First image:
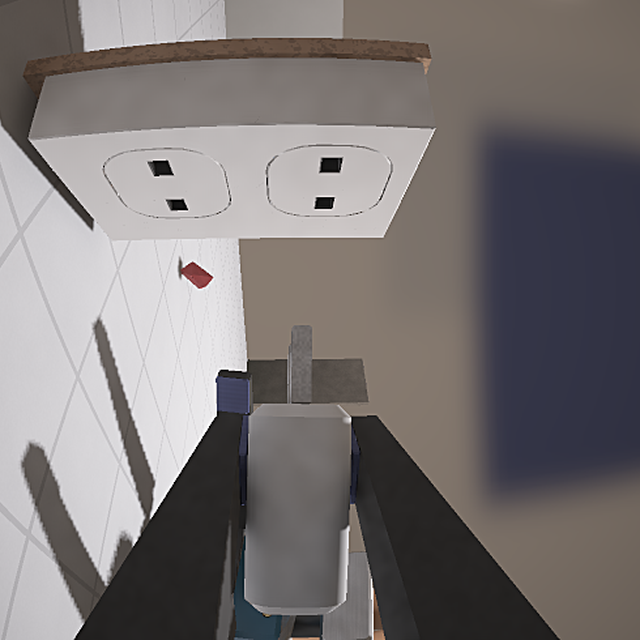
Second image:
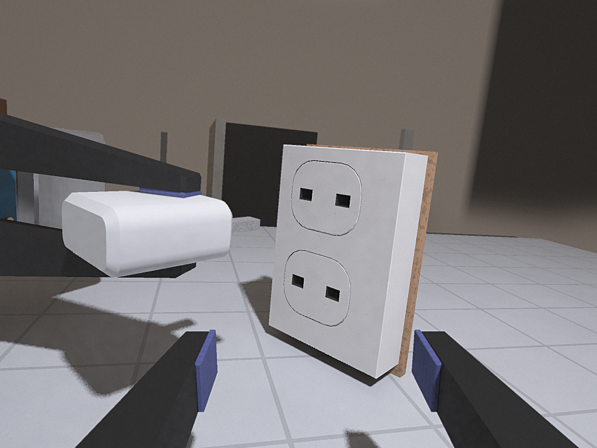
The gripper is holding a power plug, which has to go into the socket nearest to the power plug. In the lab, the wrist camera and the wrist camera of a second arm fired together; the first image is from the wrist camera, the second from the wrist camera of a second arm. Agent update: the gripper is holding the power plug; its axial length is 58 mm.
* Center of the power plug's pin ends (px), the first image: [298, 337]
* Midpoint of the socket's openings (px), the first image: [327, 185]
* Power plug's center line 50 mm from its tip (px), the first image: [293, 554]
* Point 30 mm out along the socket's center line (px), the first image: [331, 290]
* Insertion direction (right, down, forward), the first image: [0.00, -0.96, 0.28]
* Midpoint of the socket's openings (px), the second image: [323, 197]
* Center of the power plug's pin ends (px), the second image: [237, 217]
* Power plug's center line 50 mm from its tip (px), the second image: [111, 230]
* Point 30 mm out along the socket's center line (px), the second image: [278, 198]
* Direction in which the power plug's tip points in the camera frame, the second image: [0.67, -0.09, 0.74]
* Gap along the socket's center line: 43.9 mm
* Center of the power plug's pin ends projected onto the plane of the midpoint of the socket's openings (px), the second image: [307, 213]
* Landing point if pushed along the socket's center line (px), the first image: [296, 169]
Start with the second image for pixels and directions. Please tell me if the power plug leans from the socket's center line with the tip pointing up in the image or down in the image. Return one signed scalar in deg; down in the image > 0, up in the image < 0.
-1
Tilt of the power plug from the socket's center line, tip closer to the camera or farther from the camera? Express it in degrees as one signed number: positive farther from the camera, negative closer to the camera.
0
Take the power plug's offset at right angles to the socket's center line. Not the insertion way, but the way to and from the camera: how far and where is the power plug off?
10.3 mm too far from the camera
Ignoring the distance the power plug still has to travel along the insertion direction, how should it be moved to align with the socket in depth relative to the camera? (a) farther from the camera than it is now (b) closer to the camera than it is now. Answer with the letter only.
b
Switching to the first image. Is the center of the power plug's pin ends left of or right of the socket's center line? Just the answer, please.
Left
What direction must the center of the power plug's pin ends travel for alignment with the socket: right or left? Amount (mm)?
Right, 8.2 mm
